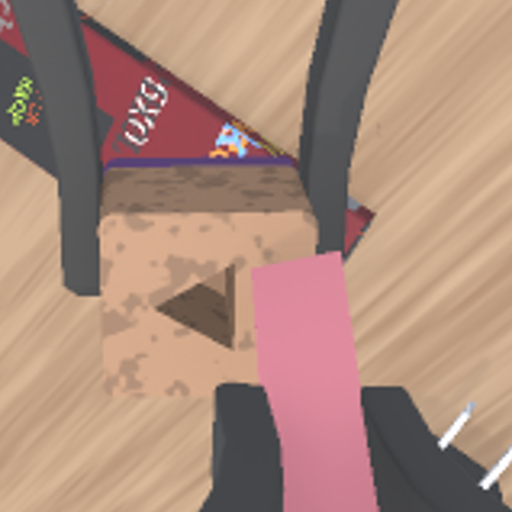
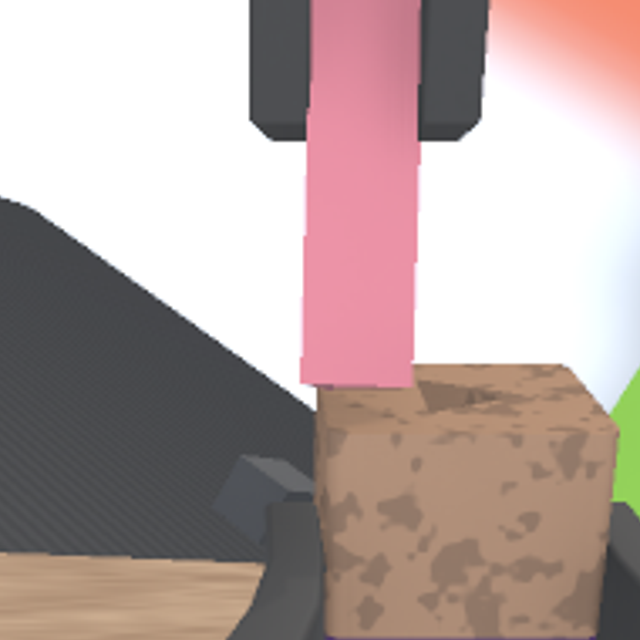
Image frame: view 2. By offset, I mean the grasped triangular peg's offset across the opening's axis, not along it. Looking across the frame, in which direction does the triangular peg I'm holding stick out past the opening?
To the left.

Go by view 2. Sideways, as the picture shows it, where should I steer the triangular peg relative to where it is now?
Further right

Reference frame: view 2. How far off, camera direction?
5.9 mm too close to the camera.

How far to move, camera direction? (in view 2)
5.9 mm away from the camera.

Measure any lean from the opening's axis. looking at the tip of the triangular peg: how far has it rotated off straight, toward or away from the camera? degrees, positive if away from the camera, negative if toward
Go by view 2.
-18.7°

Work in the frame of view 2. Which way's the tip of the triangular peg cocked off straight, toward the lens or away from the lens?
Toward

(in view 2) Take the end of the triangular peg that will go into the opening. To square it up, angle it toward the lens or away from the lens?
Away from the lens
